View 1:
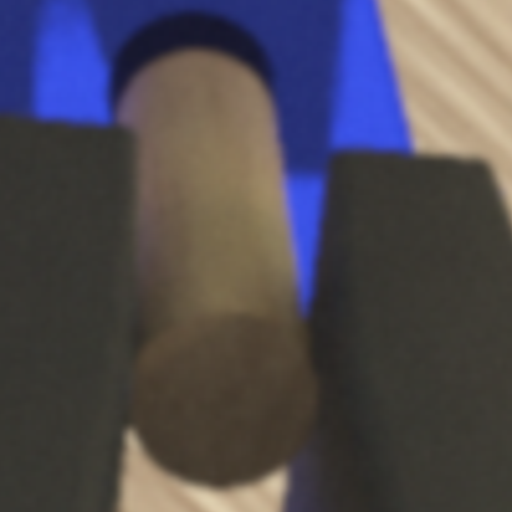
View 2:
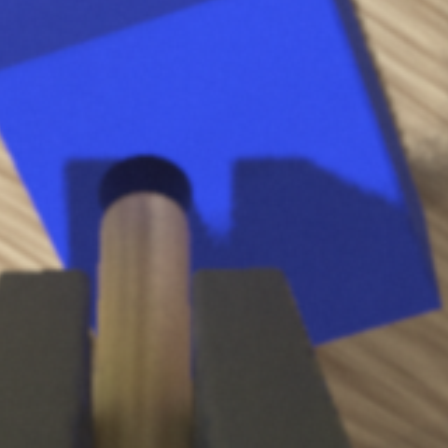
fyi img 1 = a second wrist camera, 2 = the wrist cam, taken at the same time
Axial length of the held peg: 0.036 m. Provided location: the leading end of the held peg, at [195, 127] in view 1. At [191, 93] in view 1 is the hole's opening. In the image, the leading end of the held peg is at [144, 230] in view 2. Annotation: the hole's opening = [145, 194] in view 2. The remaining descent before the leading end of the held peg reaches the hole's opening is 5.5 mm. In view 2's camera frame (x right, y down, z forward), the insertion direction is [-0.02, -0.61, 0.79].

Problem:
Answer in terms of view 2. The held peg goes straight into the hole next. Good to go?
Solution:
Yes. It's lined up and straight, so push it straight in.
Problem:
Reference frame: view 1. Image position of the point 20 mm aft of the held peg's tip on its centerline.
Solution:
[209, 266]
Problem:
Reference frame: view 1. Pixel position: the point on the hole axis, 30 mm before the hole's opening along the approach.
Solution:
[203, 301]
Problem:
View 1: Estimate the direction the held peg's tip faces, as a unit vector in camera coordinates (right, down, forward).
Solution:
[-0.05, -0.33, 0.94]
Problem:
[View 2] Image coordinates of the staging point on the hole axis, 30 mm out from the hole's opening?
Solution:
[148, 411]
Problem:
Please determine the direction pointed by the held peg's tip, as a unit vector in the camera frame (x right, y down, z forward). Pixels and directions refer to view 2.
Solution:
[-0.01, -0.61, 0.79]
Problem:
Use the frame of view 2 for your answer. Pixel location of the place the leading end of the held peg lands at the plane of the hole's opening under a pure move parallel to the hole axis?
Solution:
[144, 194]
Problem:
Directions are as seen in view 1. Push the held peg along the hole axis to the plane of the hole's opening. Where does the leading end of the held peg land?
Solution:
[193, 94]
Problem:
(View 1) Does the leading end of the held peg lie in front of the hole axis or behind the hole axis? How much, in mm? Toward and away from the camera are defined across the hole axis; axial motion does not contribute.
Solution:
0.0 mm
